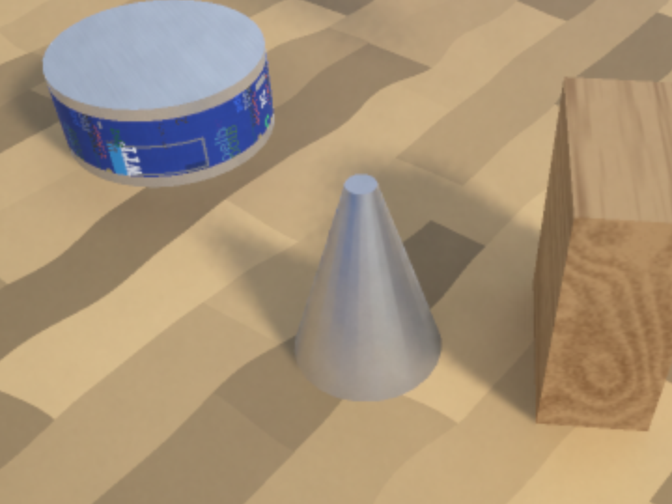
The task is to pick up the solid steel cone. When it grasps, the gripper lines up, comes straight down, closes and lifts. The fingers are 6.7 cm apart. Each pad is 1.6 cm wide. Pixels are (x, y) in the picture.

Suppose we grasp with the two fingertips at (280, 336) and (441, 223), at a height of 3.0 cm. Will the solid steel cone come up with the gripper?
Yes
